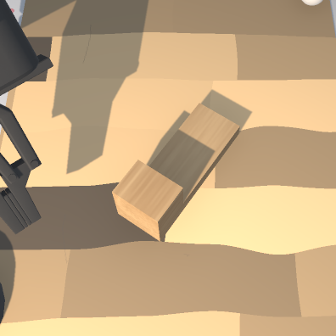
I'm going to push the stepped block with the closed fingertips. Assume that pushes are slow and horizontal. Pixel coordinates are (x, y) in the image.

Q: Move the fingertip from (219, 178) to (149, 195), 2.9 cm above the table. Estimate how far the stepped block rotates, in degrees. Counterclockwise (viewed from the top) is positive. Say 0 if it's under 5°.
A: -21
